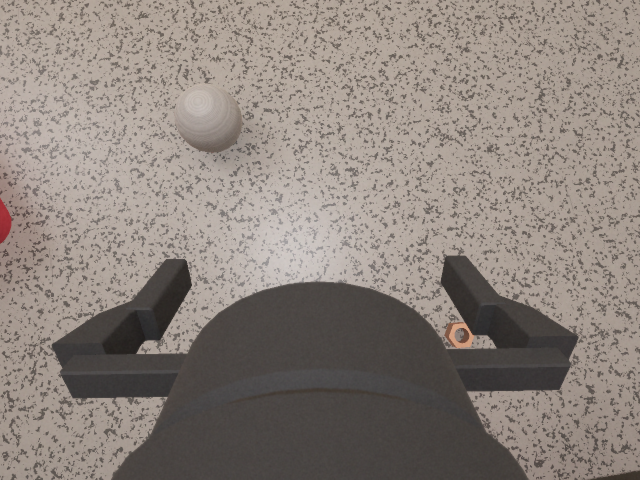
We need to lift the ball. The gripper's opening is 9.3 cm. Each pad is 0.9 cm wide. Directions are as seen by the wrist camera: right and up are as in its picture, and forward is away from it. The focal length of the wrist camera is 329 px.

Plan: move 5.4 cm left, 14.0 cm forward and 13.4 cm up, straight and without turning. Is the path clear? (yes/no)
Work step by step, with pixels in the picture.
Path of the gripper's tip: [316, 271] to [250, 85]
Height above the table: 12.1 cm to 0.2 cm
After 13.4 cm, a finger hits the ball at [190, 123].
Answer: no
